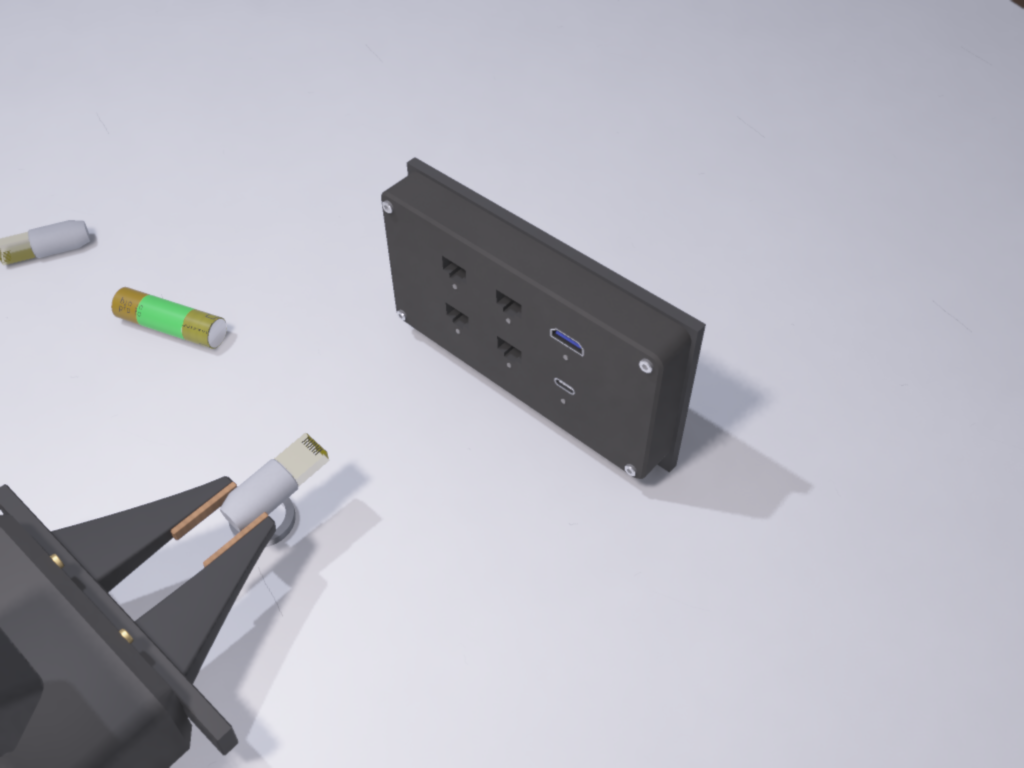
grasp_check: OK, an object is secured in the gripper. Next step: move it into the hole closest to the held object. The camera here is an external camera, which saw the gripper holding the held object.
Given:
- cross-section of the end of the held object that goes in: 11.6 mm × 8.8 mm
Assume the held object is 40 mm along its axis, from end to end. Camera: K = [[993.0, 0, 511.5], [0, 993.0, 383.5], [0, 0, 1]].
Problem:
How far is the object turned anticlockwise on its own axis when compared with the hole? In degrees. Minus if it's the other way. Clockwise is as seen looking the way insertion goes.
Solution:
-9

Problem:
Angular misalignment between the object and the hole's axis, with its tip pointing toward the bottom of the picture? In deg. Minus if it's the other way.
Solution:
-1

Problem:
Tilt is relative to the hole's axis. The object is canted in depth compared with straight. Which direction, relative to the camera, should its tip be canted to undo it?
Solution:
Away from the camera

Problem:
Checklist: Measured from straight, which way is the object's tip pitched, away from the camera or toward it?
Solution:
The tip is pitched 4° toward the camera.

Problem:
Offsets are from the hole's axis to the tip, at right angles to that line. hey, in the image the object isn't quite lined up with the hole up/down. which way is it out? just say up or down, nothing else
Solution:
down

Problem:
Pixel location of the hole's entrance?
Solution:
[457, 316]

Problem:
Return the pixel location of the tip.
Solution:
[317, 446]

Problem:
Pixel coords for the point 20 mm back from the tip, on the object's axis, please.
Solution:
[274, 482]

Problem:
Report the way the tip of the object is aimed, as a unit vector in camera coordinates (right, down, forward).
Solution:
[0.67, -0.61, 0.42]

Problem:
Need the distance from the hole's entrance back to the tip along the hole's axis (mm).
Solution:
78.2

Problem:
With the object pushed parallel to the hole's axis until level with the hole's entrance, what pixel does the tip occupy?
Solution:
[467, 326]

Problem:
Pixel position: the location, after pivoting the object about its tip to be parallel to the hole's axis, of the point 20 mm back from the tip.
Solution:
[274, 480]

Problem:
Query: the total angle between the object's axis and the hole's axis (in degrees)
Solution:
4
